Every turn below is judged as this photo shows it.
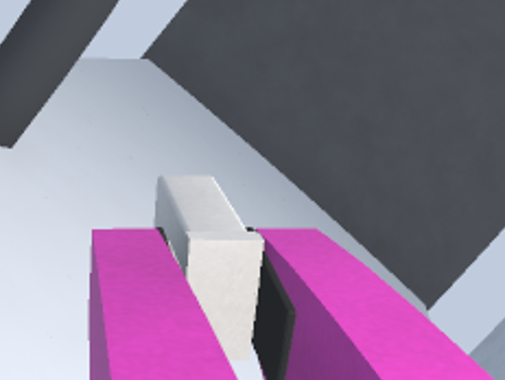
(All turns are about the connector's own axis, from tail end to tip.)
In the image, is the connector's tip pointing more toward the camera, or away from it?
Away
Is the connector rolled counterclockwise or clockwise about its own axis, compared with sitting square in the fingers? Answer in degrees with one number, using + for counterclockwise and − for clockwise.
-0.8
